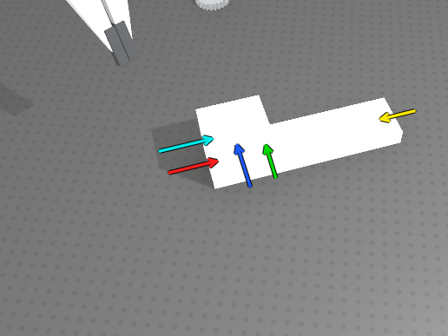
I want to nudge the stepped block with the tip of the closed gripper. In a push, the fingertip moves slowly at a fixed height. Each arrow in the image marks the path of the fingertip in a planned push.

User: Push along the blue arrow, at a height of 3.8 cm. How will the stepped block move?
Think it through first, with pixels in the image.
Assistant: The push goes from (250, 186) to (237, 145).
In the image, it goes mostly up.
The center of mass is at (272, 139). Projected to the push's height, it's at (271, 125).
The push's line passes left of the center of mass.
Pushing up, left of the center of mass, turns it clockwise.
Answer: It slides, and turns clockwise by about 10° (seen from above).
